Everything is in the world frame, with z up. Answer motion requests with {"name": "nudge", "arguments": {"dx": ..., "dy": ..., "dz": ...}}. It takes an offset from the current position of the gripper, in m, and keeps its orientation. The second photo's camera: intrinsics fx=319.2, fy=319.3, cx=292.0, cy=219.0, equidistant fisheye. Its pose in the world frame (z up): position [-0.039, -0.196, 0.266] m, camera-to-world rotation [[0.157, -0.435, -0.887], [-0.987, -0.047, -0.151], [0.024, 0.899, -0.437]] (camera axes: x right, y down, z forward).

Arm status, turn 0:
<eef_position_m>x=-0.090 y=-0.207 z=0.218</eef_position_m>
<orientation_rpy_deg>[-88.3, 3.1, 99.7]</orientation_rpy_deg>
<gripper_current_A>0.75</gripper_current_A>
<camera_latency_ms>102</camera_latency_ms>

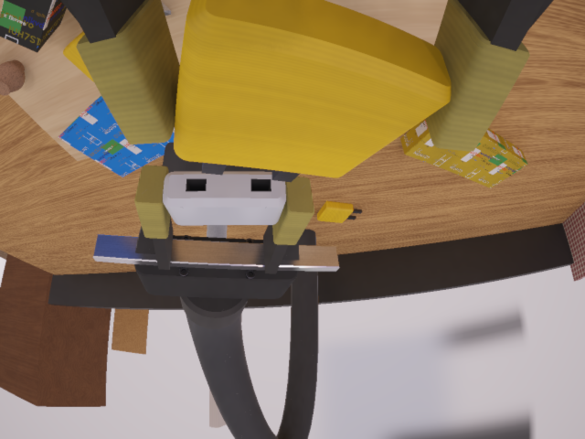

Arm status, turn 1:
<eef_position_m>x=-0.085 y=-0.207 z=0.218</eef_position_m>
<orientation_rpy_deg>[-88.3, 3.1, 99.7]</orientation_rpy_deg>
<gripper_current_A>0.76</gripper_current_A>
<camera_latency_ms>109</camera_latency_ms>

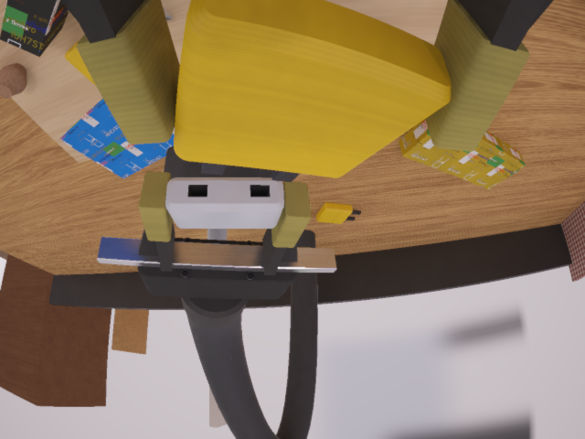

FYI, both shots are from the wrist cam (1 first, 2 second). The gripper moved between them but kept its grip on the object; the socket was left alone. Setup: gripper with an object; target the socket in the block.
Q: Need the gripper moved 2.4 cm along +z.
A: {"name": "nudge", "arguments": {"dx": 0.000, "dy": 0.000, "dz": 0.024}}
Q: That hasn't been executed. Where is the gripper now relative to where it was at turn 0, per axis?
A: x=0.005 y=0.000 z=0.000
